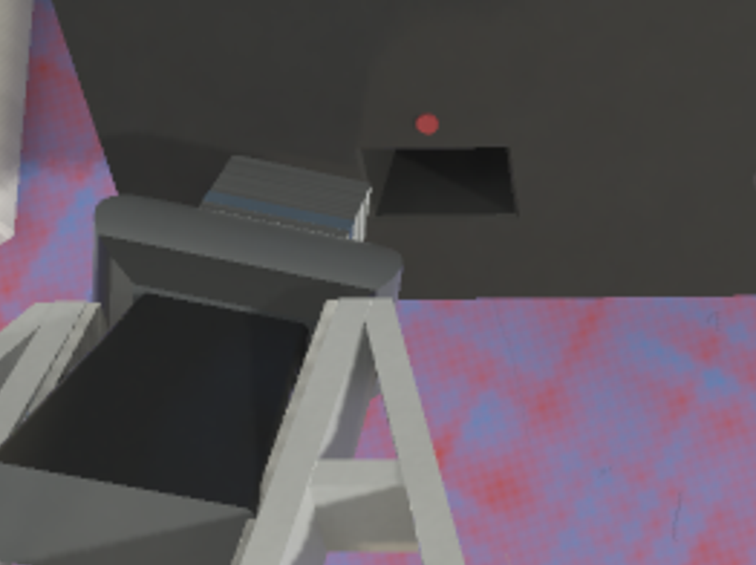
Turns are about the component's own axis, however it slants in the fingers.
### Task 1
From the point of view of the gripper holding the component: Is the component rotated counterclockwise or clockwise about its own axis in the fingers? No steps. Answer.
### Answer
Clockwise
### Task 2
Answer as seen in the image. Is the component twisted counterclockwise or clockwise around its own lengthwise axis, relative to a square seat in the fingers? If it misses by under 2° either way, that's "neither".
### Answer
Clockwise
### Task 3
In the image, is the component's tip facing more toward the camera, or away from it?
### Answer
Away
